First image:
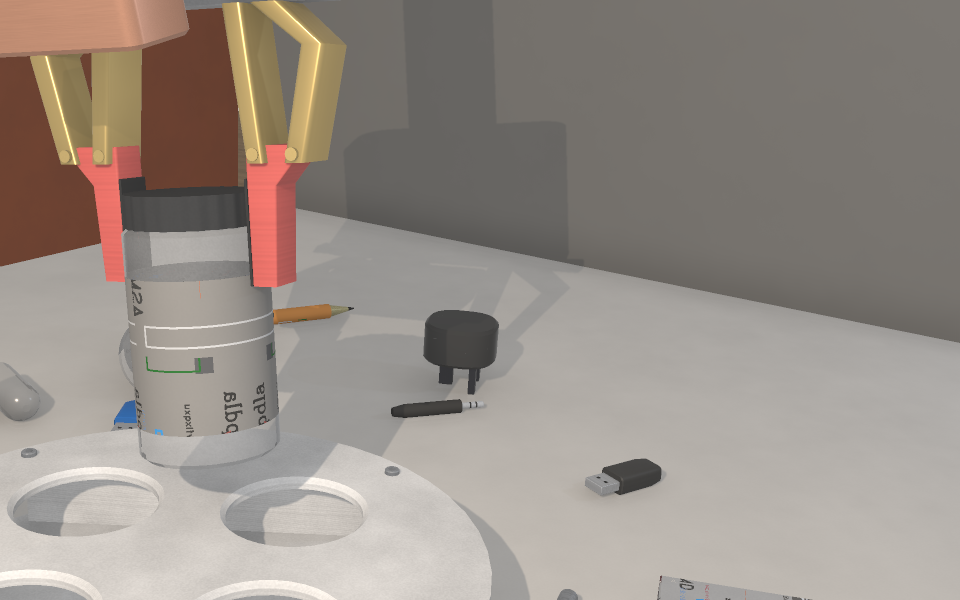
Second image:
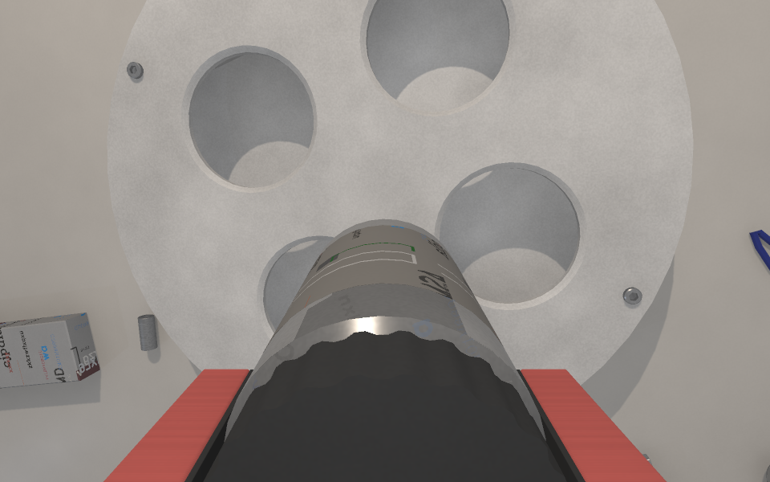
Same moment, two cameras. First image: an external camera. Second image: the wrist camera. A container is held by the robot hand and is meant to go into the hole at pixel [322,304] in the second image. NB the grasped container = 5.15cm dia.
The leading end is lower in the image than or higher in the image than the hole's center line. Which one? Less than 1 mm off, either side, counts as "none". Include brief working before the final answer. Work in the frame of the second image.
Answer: Leading end at [385, 291], hole at [322, 304]
Gap along the axis ≈ 24.3 mm
Pushed straight in, it lands at [393, 276]
Its miss has a component of 30.2 px up in the image
Scale that way ≈ 2.41 px/mm
Offset = 30.2 / 2.41 = 12.5 mm
Answer: Higher
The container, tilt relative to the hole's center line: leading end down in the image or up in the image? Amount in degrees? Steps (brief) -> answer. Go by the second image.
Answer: Leading end at [385, 291]
50 mm back along its center line: [385, 364]
If it were straight, that would be at [356, 347]
The difference has a component of 16.6 px down in the image
At about 4.1 px/mm, that's 16.6 / 4.1 = 4.0 mm
Its rear end leans asin(4.0 / 50) = 5° that way, so its leading end points up in the image
Answer: 5 degrees up
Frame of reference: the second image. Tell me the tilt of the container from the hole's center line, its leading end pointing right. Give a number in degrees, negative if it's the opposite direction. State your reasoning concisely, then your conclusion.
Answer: Leading end at [385, 291]
50 mm back along its center line: [385, 364]
If it were straight, that would be at [356, 347]
The difference has a component of 27.8 px right
At about 4.26 px/mm, that's 27.8 / 4.26 = 6.5 mm
Its rear end leans asin(6.5 / 50) = 7° that way, so its leading end points left
Answer: -7
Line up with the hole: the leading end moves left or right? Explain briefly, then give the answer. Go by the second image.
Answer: Leading end at [385, 291], hole at [322, 304]
Gap along the axis ≈ 24.3 mm
Pushed straight in, it lands at [393, 276]
Its miss has a component of 71.0 px right
Scale that way ≈ 2.43 px/mm
Offset = 71.0 / 2.43 = 29.2 mm
Answer: Left
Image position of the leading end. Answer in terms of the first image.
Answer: [211, 448]
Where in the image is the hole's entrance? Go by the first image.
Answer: [295, 509]
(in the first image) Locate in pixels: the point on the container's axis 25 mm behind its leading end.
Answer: [206, 384]
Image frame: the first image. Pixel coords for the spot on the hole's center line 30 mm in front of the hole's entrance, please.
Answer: [296, 438]
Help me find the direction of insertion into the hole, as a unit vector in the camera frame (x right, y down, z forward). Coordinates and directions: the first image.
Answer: [-0.07, 0.95, 0.29]
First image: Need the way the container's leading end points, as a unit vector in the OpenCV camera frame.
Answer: [0.03, 0.98, 0.18]
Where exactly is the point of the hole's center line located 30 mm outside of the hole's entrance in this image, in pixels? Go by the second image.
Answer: [298, 328]
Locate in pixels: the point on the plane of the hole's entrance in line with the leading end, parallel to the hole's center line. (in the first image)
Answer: [211, 506]
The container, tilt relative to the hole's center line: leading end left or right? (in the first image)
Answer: Right
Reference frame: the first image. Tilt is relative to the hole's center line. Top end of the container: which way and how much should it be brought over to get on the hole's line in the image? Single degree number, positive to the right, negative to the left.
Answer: 4°
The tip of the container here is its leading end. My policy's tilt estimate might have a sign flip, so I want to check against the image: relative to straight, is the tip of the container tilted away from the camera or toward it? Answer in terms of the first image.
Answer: The tip is tilted toward the camera.
